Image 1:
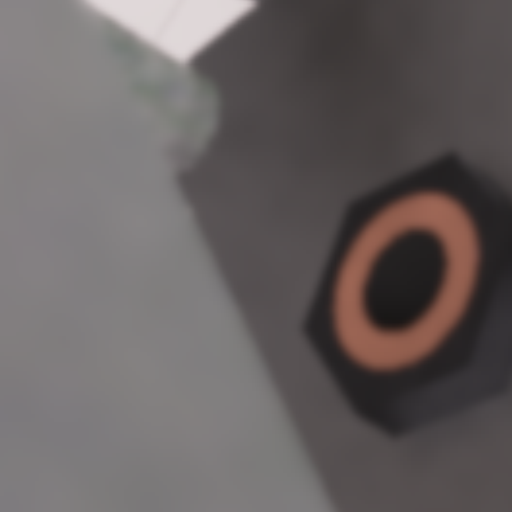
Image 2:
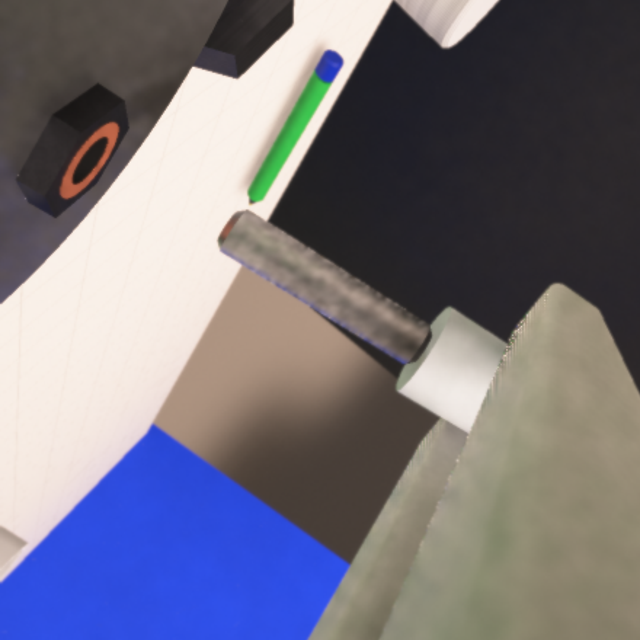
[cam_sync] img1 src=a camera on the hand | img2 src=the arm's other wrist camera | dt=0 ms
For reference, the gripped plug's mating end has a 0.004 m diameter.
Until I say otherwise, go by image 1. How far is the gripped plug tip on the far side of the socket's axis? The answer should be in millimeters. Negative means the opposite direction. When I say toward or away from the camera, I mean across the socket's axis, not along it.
1.6
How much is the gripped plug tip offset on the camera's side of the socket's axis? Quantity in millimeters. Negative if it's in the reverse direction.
-1.6
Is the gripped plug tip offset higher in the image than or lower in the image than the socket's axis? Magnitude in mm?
higher, 0.3 mm
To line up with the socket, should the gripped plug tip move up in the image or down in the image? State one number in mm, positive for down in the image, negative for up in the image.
0.3
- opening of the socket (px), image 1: (405, 280)
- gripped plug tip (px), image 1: (190, 134)
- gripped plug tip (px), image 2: (227, 226)
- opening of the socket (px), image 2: (89, 160)
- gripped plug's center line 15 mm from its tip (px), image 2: (393, 329)
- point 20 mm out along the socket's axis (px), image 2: (334, 310)
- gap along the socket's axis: 9.8 mm
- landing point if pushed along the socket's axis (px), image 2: (103, 148)
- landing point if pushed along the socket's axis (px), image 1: (384, 256)
